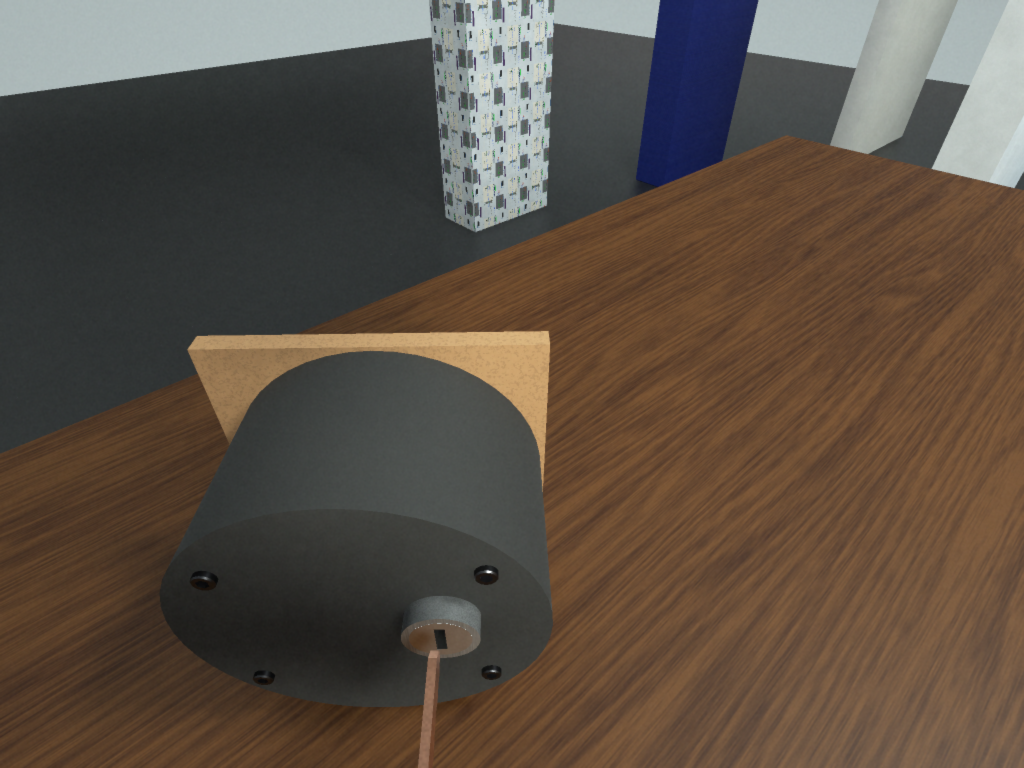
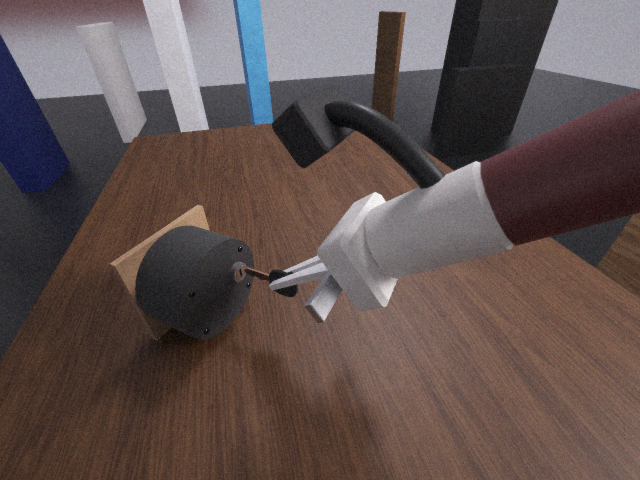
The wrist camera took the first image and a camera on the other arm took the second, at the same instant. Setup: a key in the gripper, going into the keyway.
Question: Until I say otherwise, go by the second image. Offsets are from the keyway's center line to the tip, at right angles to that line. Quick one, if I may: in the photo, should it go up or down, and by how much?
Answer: Down, 3 mm
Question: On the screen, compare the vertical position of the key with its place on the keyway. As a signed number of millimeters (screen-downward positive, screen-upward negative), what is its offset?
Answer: -3 mm
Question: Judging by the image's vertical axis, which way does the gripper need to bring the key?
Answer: Down
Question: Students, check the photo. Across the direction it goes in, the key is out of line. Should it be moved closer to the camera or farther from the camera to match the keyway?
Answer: Farther
